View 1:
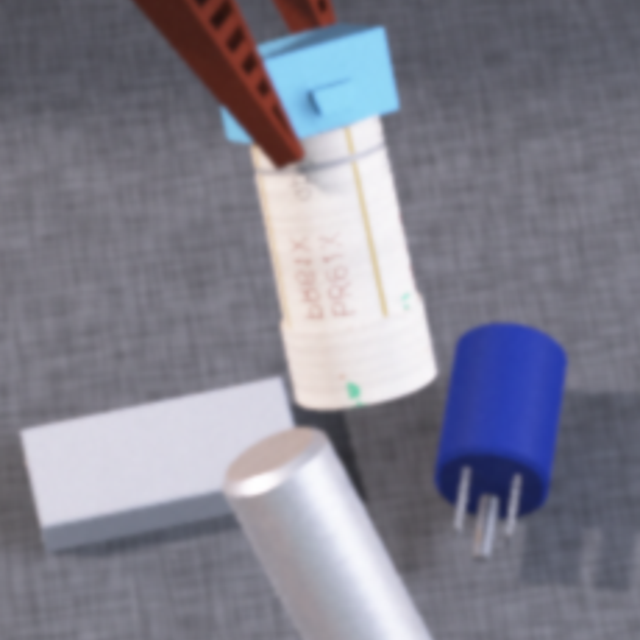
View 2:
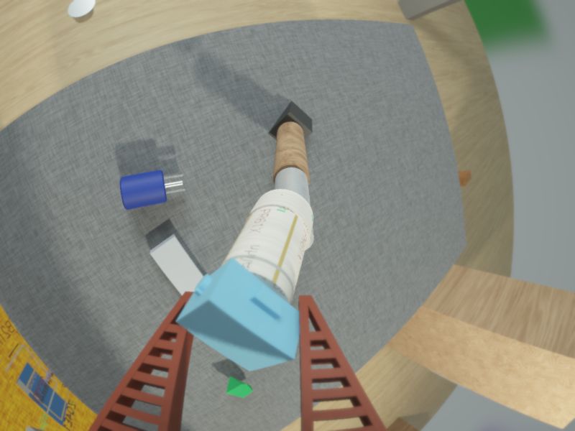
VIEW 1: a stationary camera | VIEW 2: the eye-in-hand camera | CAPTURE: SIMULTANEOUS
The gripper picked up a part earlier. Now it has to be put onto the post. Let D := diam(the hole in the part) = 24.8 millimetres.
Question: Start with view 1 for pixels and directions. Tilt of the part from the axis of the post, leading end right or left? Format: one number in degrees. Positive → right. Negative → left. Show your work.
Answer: Leading end at [366, 386]
50 mm back along its center line: [317, 148]
If it were straight, that would be at [259, 175]
The difference has a component of 64.9 px right
At about 5.01 px/mm, that's 64.9 / 5.01 = 13.0 mm
Its tail end leans asin(13.0 / 50) = 15° that way, so its leading end points left
=> -15

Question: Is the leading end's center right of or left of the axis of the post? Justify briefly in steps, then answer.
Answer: Leading end at [366, 386], post at [269, 454]
Gap along the axis ≈ 5.9 mm
Pushed straight on, it lands at [378, 410]
Its miss has a component of 116.8 px right
Scale that way ≈ 4.82 px/mm
Offset = 116.8 / 4.82 = 24.2 mm
=> right

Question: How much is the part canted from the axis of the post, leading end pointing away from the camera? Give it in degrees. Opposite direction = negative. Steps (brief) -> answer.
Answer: If it were straight, the part would be seen about 70° from end-on
It's seen about 75° from end-on
Its tail end leans 75 - 70 = 5° away from the camera, so its leading end points toward the camera
=> -5

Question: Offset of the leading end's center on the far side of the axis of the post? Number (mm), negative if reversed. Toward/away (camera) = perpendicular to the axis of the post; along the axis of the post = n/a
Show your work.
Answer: View 1: leading end at [366, 386], post at [269, 454]
View 2: leading end at [283, 216], post at [292, 242]
Let g be the gap along the axis, d the offset away from view 1's camera, and s the offset to the right in view 1
s ≈ 24.2 mm
In view 1 it looks 3.0 mm out along the axis: 0.94 g + 0.35 d - 0.01 s = 3.0
In view 2 it looks -4.1 mm across the axis (right is positive): -0.9 d - 0.43 s = -4.1
Solving: g = 6.1 mm, d = -7.0 mm
=> -7.0
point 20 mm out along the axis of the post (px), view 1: [227, 373]
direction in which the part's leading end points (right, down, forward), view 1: [0.20, 0.93, 0.32]
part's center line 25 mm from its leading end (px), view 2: [271, 246]
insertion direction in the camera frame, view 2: [0.00, -0.66, 0.76]
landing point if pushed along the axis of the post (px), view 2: [283, 208]

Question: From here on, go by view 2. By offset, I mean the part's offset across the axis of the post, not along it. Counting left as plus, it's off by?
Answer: 4.7 mm

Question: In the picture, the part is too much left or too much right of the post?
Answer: Too much left

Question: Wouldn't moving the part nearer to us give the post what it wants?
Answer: No

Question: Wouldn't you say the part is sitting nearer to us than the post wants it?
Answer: Yes
